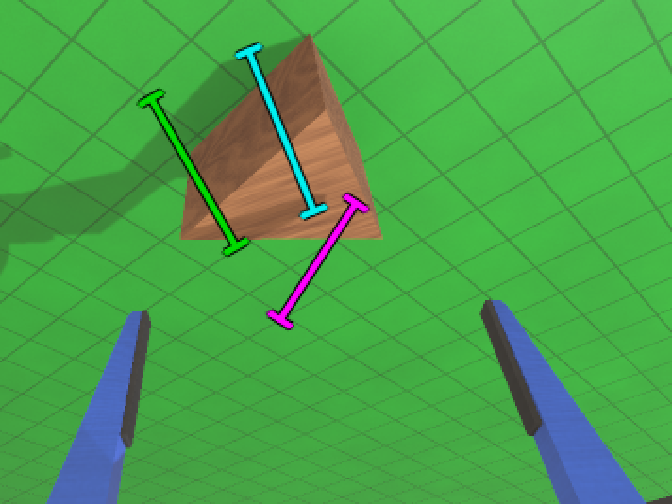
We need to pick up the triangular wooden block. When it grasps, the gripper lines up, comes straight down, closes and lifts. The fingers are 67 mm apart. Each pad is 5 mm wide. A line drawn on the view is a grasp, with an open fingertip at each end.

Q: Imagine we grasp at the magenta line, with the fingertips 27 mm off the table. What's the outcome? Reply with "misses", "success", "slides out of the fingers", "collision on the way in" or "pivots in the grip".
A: collision on the way in
